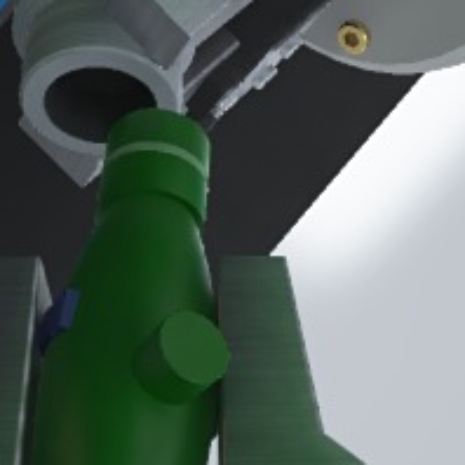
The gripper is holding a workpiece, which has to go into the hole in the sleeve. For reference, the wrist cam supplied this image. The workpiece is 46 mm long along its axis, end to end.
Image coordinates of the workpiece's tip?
(159, 144)
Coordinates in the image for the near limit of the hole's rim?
(100, 68)
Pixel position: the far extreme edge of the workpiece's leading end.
(156, 176)
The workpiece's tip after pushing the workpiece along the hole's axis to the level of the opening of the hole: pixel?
(160, 94)
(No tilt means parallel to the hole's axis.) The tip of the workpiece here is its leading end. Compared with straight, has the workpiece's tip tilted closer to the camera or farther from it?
Farther from the camera.
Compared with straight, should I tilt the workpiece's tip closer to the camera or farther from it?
Closer to the camera.
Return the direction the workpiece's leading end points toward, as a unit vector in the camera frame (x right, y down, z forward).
[0.05, -0.82, 0.58]
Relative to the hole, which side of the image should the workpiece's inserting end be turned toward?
Left
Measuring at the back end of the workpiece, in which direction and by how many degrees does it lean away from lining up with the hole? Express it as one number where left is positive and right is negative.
+4°
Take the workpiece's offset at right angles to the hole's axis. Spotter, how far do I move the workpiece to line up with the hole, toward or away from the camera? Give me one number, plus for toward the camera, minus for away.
-2.4 mm
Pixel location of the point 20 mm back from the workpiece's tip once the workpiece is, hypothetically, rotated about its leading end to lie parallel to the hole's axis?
(155, 331)
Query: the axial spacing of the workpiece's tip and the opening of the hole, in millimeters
6.2
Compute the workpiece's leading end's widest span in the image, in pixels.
98
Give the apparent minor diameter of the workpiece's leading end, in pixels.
68
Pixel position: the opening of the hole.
(100, 107)
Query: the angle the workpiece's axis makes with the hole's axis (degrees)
6
